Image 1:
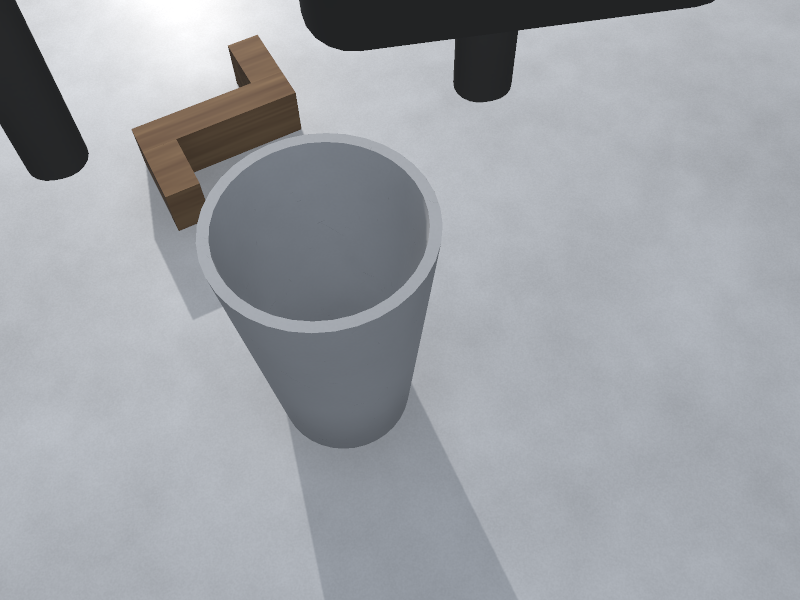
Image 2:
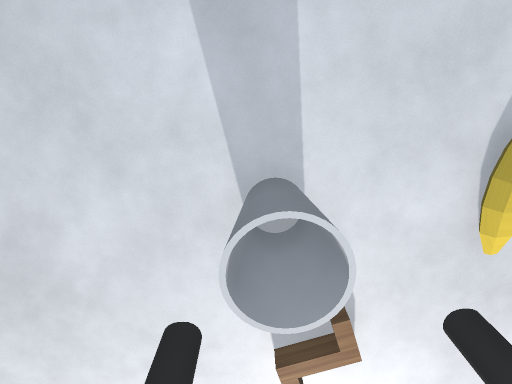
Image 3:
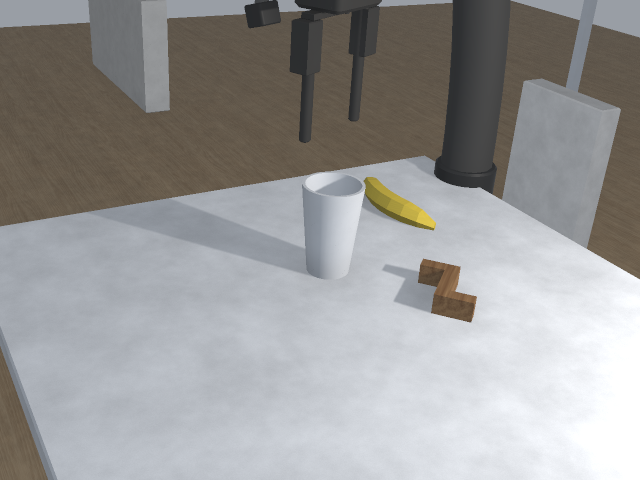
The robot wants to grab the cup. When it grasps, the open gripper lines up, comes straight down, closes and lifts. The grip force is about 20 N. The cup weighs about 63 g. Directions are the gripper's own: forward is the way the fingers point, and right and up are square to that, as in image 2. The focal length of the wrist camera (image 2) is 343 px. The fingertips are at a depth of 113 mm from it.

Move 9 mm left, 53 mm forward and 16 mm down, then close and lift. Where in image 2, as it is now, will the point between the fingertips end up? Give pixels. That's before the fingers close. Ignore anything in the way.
(281, 283)

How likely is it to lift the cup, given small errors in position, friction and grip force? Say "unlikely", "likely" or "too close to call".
unlikely

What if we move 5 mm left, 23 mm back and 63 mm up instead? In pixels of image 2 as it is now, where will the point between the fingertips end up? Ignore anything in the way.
(320, 146)

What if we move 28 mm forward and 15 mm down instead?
(308, 311)

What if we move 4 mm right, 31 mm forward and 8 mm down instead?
(316, 292)
